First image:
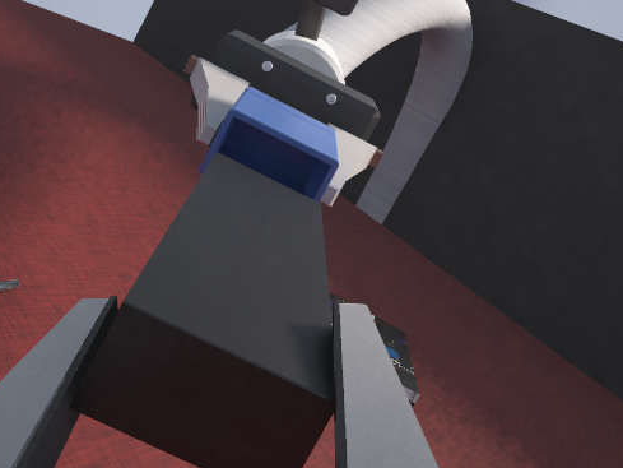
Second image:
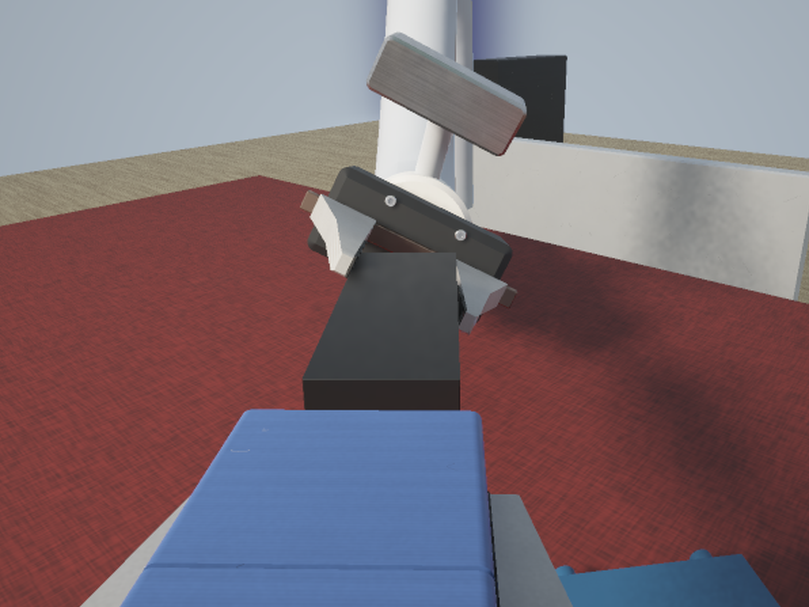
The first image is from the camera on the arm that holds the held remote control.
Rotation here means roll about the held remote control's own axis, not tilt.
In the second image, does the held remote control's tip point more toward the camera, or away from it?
toward
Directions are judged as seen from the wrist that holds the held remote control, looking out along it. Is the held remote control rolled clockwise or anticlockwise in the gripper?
clockwise
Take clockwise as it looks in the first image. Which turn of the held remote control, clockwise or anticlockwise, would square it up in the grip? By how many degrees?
26° anticlockwise
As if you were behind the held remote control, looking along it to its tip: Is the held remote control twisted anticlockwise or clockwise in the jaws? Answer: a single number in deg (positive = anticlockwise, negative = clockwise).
-26
